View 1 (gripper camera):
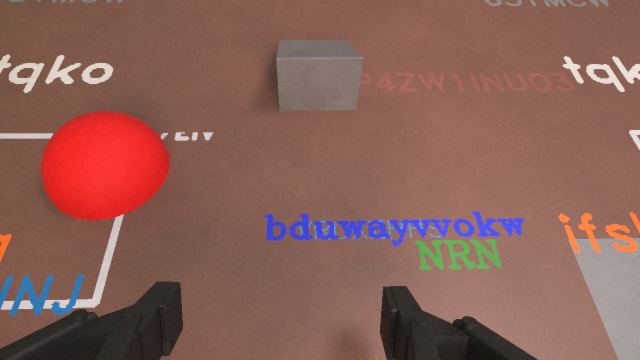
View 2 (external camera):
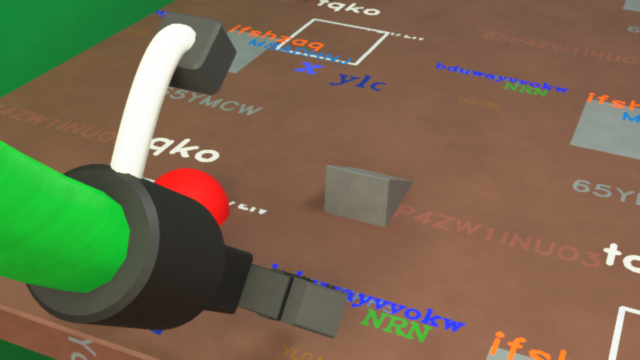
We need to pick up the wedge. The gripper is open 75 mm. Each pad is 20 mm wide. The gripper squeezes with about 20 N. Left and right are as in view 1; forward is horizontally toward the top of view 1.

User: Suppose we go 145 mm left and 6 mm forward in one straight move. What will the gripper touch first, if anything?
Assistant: Nothing
